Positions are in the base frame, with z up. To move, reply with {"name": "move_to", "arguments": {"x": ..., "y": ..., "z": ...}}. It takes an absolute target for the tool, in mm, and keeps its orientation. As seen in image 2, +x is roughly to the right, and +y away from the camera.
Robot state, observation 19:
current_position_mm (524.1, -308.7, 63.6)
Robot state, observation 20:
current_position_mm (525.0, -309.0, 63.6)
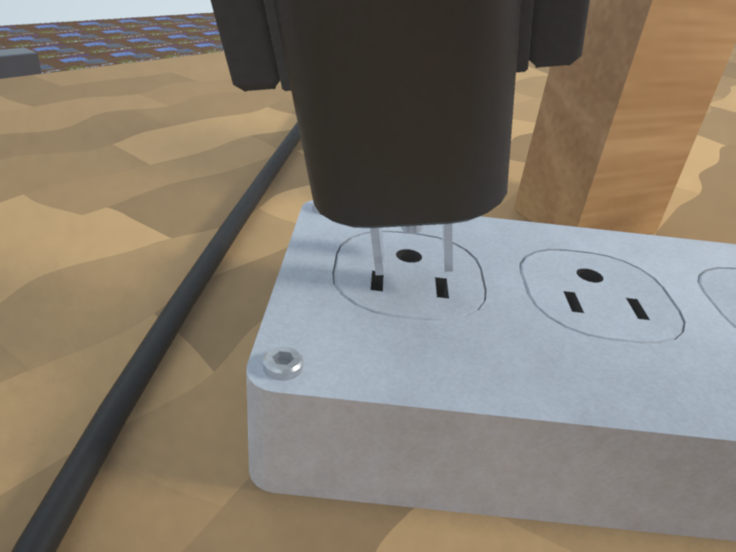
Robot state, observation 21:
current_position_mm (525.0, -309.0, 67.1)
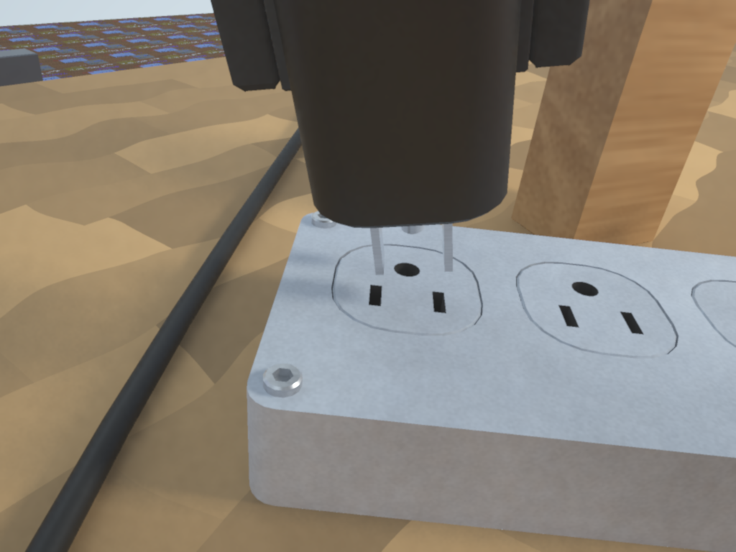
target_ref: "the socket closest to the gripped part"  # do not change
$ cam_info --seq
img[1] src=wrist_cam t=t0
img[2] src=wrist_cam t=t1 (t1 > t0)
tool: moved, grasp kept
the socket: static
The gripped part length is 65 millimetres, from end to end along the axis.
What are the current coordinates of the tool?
(525.0, -309.0, 67.1)
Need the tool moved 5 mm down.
{"name": "move_to", "arguments": {"x": 525.0, "y": -309.0, "z": 62.1}}
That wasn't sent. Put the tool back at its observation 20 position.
{"name": "move_to", "arguments": {"x": 525.0, "y": -309.0, "z": 63.6}}
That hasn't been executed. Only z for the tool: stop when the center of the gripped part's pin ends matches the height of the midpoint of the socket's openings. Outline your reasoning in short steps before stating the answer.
Now at (525.0, -309.0, 67.1)
Move by (0.0, 0.0, -9.4)
x: 525.0 + 0.0 = 525.0
y: -309.0 + 0.0 = -309.0
z: 67.1 - 9.4 = 57.7
Answer: {"name": "move_to", "arguments": {"x": 525.0, "y": -309.0, "z": 57.7}}
